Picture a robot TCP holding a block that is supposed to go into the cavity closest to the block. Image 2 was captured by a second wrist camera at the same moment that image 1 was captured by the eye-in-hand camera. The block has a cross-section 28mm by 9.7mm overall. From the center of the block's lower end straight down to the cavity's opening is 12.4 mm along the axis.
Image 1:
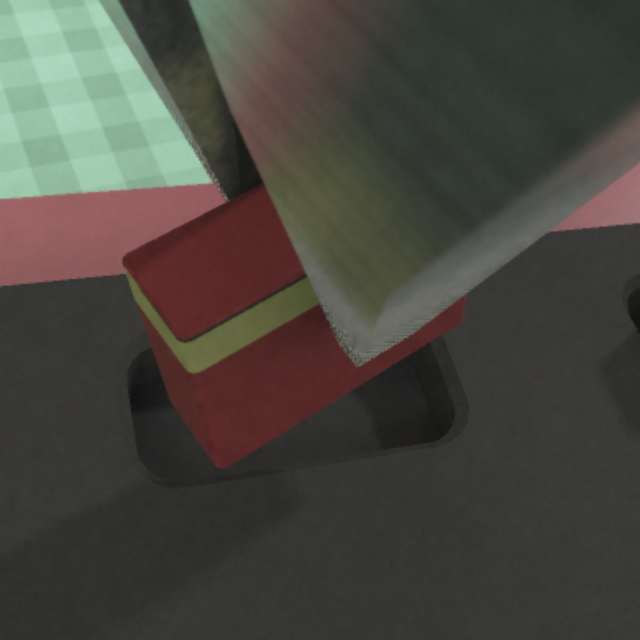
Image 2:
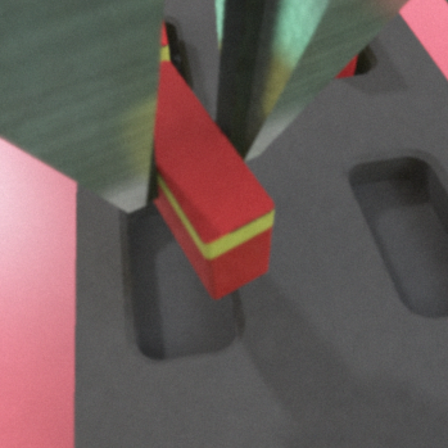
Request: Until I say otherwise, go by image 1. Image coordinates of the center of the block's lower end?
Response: (319,358)
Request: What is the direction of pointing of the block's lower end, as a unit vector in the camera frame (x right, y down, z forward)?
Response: [0.05, 0.58, 0.81]
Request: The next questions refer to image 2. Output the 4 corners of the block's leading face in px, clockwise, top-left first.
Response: (132,166), (182,141), (270,270), (213,302)
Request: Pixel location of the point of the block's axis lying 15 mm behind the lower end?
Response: (187,163)
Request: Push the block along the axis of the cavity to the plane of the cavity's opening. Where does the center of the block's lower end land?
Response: (201,257)
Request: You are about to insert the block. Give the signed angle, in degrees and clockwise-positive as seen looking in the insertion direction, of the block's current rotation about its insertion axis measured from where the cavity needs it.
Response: -20°
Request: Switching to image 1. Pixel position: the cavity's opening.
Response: (295,386)
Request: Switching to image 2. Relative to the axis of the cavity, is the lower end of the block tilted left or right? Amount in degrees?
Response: 2 degrees right
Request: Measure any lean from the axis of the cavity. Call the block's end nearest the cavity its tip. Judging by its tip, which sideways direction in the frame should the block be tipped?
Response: Left
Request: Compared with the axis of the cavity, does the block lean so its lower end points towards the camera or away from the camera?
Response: away
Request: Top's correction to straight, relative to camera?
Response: 11° away from the camera.
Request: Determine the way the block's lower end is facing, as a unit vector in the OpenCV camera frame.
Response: [0.10, 0.47, 0.88]
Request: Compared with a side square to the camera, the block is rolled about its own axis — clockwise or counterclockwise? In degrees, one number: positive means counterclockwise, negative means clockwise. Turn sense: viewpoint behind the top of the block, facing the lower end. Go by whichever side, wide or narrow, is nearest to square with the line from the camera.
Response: 20
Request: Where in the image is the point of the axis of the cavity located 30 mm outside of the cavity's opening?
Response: (155,137)
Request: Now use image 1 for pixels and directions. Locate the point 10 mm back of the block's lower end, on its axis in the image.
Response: (314,293)
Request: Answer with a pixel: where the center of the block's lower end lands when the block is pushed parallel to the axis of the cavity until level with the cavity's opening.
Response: (302,422)
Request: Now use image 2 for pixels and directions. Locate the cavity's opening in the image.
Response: (176,260)
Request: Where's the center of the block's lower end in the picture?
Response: (196,214)
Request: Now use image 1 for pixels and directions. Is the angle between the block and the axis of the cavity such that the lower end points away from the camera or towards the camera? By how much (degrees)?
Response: 2 degrees away
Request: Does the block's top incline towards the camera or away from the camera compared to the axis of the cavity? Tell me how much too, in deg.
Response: 2 degrees towards
